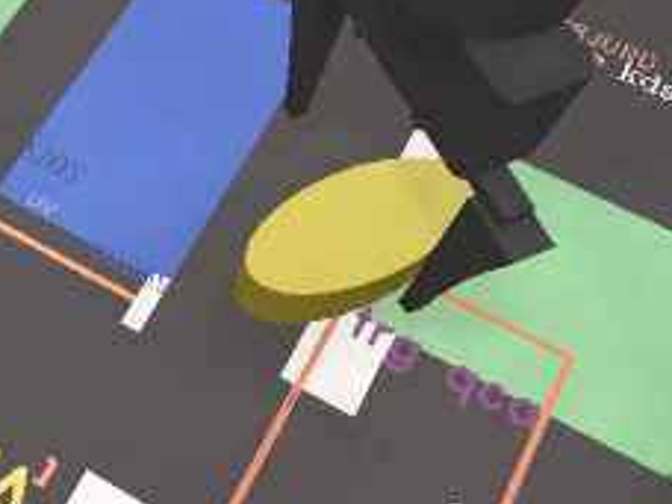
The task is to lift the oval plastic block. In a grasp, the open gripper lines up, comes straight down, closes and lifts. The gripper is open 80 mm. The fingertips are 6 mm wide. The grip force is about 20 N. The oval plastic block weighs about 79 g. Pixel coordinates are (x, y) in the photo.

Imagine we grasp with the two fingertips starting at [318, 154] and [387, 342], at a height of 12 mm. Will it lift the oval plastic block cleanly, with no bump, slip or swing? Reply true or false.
true
